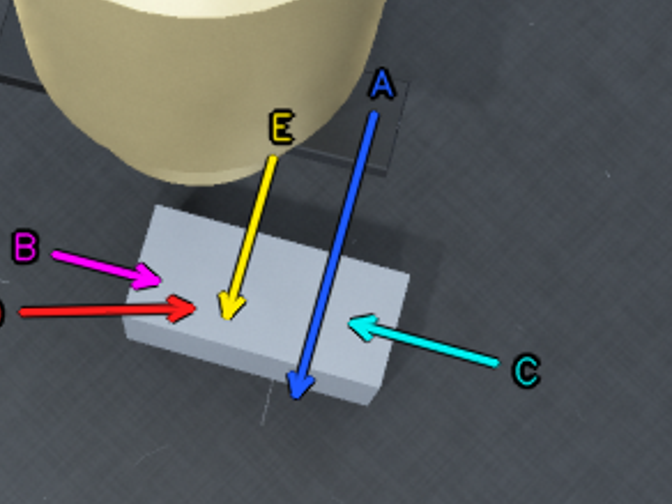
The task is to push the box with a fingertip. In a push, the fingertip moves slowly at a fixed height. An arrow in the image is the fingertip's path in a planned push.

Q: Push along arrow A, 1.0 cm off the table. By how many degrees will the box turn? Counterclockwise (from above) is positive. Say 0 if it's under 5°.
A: -43
